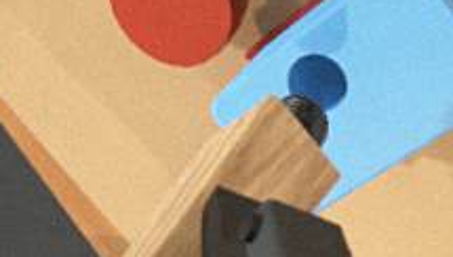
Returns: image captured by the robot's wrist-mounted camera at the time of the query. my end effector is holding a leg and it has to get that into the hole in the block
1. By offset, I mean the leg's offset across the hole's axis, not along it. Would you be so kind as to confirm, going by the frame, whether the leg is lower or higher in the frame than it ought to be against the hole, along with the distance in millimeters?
Lower, 2 mm
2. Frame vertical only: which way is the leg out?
Toward the bottom
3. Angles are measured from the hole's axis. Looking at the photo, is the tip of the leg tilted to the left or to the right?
To the right.
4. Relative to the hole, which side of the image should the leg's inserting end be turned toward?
Left
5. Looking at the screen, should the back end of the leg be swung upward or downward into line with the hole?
upward
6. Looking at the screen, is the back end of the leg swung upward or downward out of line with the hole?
downward
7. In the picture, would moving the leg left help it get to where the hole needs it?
Yes
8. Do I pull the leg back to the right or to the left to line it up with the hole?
left
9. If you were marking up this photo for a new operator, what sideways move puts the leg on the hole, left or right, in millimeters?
Left, 1 mm
